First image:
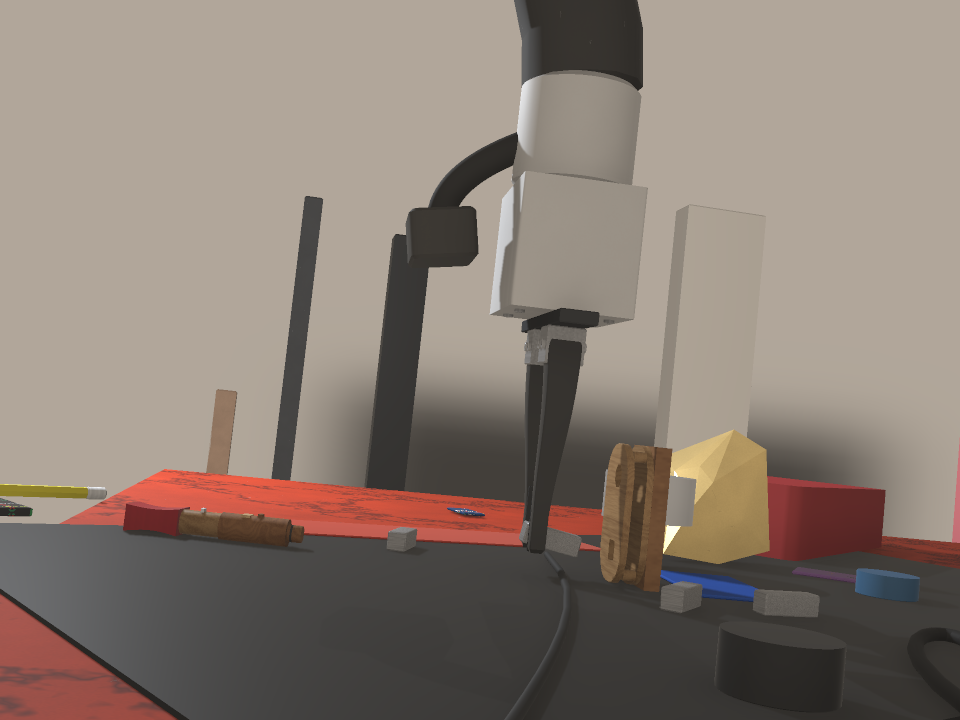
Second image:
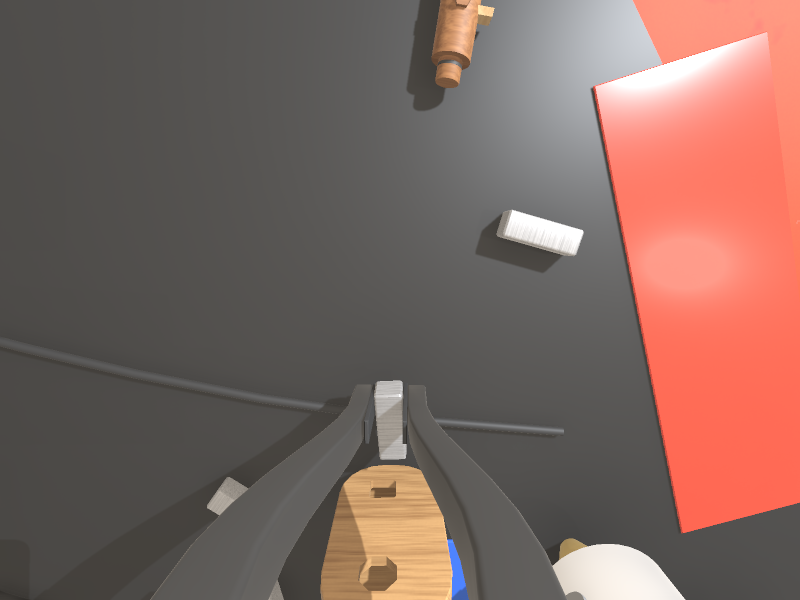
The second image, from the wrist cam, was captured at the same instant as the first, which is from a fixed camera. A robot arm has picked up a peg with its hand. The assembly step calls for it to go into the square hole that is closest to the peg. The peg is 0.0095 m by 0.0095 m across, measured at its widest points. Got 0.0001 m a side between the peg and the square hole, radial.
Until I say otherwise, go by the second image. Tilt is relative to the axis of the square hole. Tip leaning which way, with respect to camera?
Away from the camera.

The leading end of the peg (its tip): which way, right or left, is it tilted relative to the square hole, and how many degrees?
Right, 4°
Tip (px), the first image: (577, 546)
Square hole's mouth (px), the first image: (611, 550)
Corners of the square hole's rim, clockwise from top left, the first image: (609, 538), (614, 541), (612, 562), (607, 559)
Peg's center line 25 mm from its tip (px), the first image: (527, 532)
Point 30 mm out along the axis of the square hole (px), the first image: (548, 544)
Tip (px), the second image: (393, 451)
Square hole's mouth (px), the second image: (382, 488)
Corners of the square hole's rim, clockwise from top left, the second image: (370, 480), (395, 480), (395, 497), (368, 497)
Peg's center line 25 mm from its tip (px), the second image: (388, 393)
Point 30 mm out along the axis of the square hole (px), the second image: (381, 414)
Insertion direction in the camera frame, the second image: [0.00, 0.99, 0.16]
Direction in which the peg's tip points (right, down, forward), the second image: [0.06, 0.94, 0.34]
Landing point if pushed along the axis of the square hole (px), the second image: (393, 488)
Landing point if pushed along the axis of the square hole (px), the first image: (609, 549)
